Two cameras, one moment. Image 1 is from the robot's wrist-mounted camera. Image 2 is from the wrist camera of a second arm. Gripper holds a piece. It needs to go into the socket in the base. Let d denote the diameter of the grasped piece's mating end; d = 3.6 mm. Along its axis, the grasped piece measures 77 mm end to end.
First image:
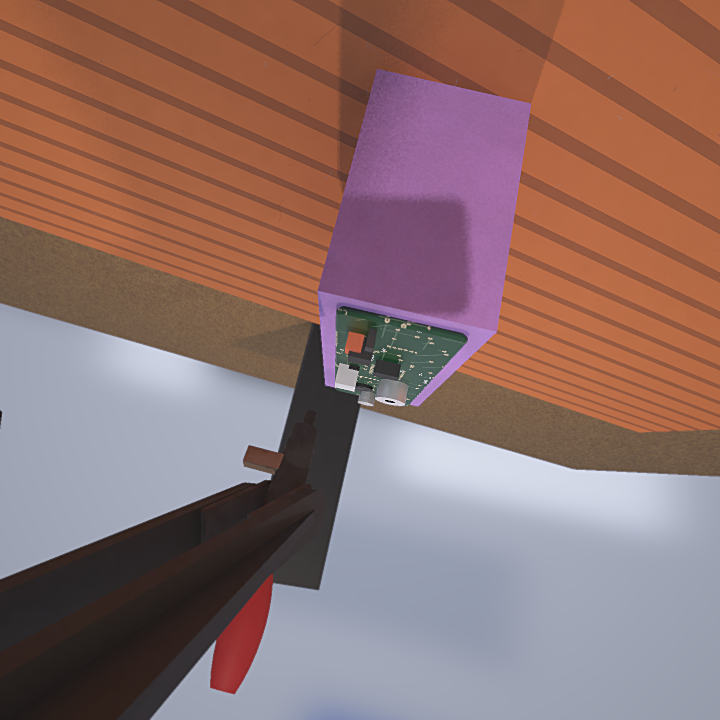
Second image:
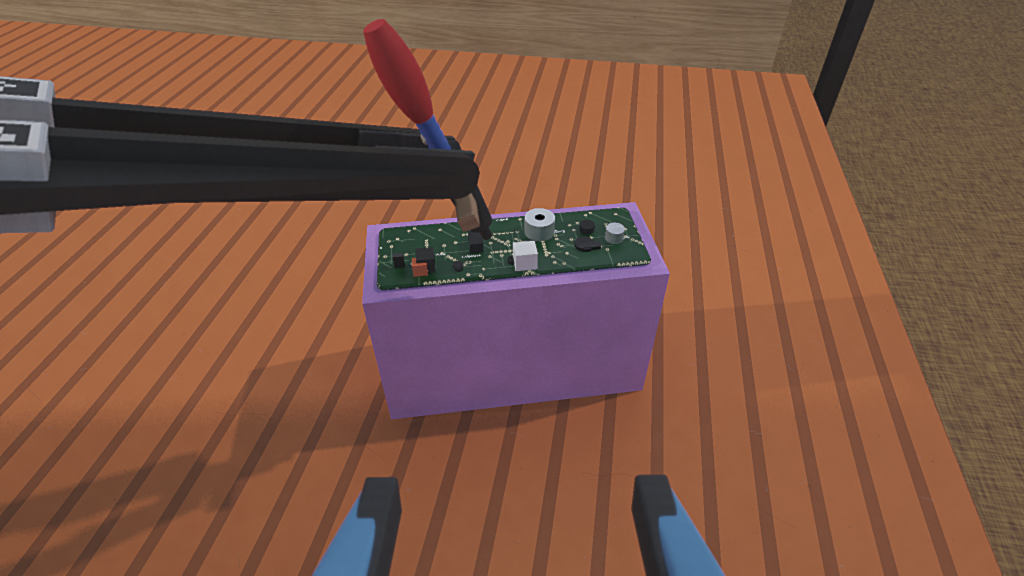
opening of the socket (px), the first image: [389, 401]
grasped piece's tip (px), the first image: [311, 412]
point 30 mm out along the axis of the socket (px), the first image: [373, 480]
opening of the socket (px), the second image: [539, 217]
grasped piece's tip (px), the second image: [487, 236]
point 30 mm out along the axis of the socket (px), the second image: [541, 149]
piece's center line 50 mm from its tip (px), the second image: [421, 113]
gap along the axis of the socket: 14.1 mm
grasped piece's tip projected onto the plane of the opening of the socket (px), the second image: [489, 267]
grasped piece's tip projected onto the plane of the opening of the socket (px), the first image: [321, 372]
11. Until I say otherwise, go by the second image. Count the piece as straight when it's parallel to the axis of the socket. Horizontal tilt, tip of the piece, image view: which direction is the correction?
Left
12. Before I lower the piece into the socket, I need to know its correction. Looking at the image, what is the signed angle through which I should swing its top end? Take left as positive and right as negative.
-20°
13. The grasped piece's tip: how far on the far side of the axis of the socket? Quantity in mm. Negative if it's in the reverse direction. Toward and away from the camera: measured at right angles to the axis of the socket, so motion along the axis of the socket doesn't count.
-29.2
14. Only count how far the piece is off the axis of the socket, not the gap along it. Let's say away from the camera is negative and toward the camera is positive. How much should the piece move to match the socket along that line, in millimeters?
-29.2 mm
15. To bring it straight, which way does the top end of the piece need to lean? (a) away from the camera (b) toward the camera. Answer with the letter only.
a
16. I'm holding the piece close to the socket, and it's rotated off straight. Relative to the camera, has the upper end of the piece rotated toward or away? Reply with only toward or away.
toward
